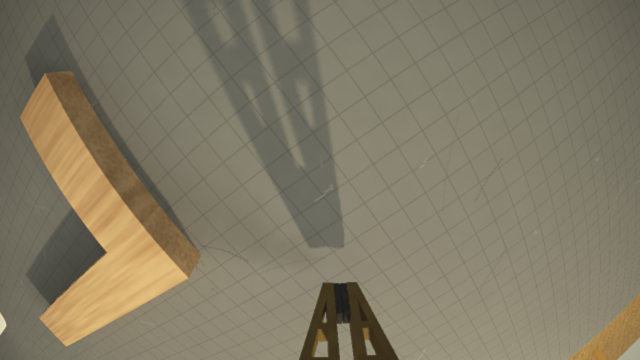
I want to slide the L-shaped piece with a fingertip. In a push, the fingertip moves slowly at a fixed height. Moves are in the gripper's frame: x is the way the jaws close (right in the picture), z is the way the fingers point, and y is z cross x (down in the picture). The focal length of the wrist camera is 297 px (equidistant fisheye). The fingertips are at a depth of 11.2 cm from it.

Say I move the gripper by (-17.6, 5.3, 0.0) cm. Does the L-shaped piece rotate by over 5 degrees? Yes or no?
Yes

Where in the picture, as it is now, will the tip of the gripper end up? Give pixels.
(62, 320)

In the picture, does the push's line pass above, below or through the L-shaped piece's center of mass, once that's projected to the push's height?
Below it
